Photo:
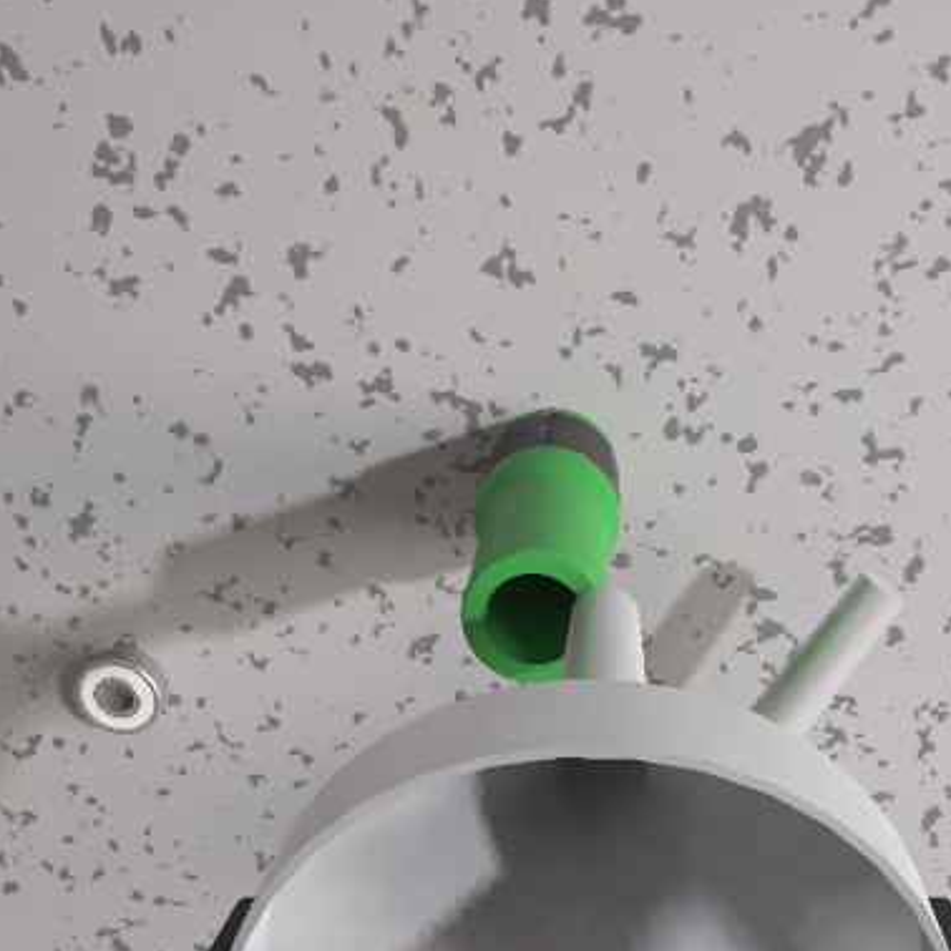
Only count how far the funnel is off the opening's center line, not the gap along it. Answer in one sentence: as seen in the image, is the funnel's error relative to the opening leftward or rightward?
Its error is rightward.
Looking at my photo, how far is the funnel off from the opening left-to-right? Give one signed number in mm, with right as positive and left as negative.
+10.1 mm
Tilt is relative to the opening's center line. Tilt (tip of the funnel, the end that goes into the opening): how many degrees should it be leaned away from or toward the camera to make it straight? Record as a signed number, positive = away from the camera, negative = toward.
-2°
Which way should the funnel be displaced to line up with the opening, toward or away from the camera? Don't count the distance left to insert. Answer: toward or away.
away
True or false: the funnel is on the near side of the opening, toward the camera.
True
